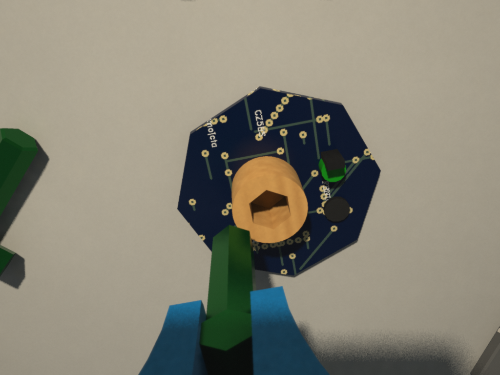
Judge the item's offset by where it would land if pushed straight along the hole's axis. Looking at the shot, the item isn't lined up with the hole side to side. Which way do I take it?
Right
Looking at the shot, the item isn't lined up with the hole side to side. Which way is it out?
Left
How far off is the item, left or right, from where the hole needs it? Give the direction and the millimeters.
9.3 mm left
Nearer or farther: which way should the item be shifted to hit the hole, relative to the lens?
Nearer
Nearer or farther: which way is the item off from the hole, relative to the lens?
Farther
